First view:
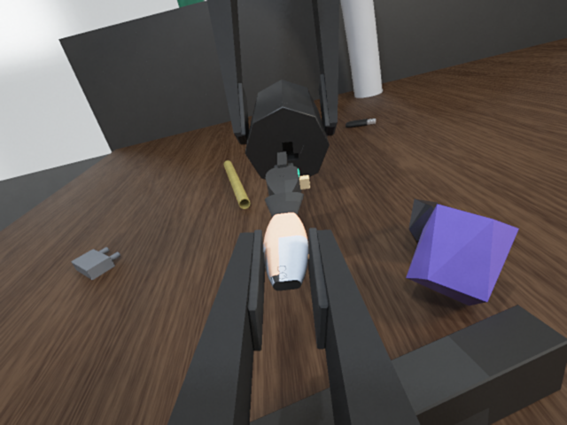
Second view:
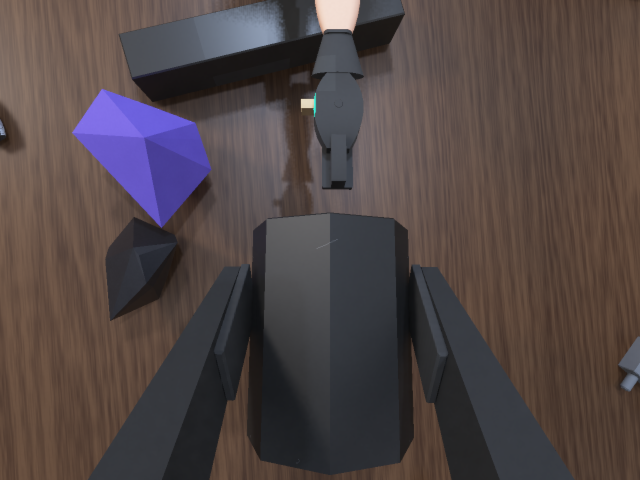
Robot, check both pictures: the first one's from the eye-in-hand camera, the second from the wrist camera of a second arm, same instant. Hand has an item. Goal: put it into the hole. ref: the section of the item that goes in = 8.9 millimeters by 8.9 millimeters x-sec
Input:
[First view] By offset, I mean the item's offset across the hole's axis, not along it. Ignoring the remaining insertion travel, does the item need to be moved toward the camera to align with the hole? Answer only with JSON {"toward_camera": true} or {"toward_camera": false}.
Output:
{"toward_camera": false}

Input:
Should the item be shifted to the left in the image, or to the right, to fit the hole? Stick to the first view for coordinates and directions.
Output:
It should be shifted to the right.
